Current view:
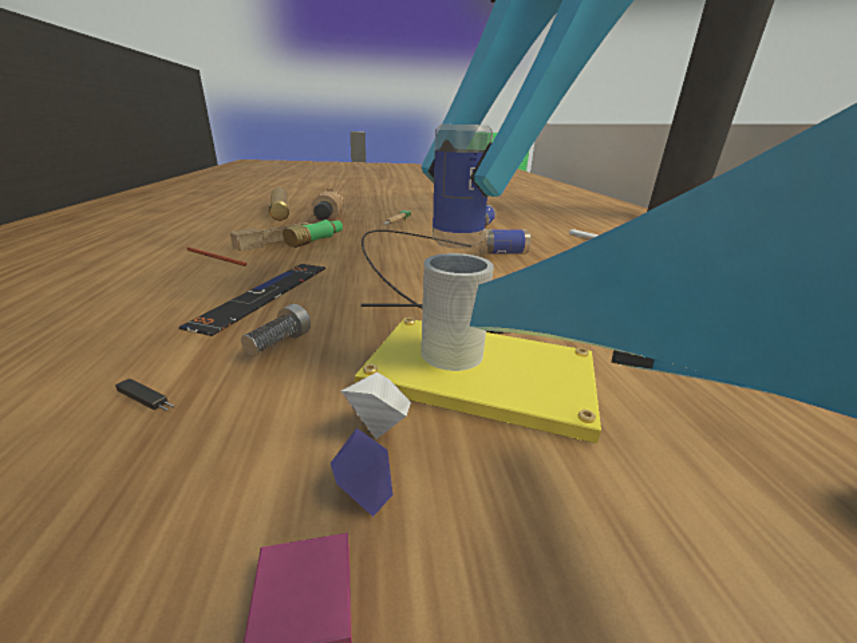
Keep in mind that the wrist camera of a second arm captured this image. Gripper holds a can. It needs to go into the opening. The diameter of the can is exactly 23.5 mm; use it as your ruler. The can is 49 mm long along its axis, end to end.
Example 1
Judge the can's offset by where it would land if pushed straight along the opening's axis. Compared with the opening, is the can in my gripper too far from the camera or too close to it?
It's too far from the camera.

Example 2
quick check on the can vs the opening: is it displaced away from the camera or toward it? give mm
away from the camera, 4 mm

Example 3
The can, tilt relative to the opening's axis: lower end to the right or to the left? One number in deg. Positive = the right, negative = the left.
0.7

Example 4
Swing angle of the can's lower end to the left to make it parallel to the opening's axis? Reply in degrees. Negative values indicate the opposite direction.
0.7
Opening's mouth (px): (458,263)
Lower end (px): (457,242)
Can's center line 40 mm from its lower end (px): (463,147)
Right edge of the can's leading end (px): (478,243)
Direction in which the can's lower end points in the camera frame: [-0.02, 0.89, 0.46]
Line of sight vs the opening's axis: 71.9°
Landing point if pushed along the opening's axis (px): (456,260)
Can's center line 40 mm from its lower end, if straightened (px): (464,147)
